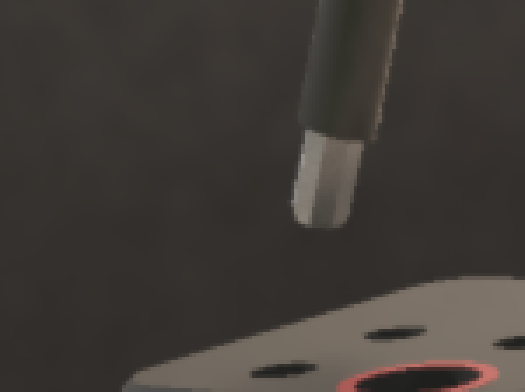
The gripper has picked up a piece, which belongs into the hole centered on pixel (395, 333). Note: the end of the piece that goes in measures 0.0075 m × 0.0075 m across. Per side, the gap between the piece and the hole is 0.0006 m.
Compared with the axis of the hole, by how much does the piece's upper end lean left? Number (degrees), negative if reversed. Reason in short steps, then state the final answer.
Tip at [318, 220]
20 mm back along its center line: [344, 81]
If it were straight, that would be at [305, 75]
The difference has a component of 38.8 px right
At about 7.43 px/mm, that's 38.8 / 7.43 = 5.2 mm
Its upper end leans asin(5.2 / 20) = 15° that way, so its tip points left
Answer: -15
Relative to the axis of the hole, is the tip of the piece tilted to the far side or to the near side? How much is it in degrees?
10 deg to the far side
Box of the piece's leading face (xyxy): [296, 212, 340, 228]
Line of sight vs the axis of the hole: 79 deg
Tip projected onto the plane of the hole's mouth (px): [328, 337]
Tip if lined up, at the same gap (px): [385, 216]
